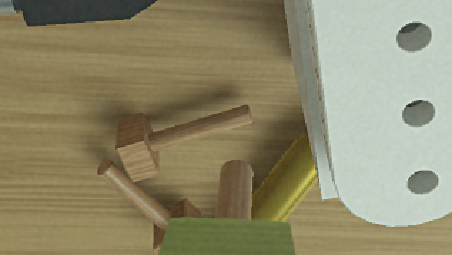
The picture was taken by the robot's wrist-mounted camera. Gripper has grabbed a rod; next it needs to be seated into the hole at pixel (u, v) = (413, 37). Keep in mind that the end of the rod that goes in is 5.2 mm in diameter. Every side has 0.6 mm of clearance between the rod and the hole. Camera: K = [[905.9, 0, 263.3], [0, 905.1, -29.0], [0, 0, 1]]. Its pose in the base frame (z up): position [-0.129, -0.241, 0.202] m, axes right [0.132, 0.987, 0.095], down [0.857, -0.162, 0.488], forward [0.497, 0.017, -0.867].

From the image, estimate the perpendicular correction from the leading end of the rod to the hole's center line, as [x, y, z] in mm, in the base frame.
[-1.5, 34.8, 0.0]
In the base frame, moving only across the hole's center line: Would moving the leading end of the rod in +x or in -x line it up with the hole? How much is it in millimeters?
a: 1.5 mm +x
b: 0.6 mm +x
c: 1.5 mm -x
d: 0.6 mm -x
c
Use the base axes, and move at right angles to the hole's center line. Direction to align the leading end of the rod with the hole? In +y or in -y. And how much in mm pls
+y, 34.8 mm
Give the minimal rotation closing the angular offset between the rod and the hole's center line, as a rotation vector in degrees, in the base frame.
[-6, 7, 0]
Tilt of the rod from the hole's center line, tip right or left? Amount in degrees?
Right, 5°
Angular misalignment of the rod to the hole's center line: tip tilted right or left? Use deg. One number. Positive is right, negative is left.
5
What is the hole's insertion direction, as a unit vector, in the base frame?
[0.00, 0.00, -1.00]
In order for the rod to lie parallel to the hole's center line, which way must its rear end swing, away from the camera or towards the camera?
Away
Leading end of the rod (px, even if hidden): [236, 171]
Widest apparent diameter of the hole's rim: 35 px
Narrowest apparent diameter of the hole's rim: 28 px
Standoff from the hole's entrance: 25.8 mm
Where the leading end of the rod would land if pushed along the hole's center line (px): [226, 75]
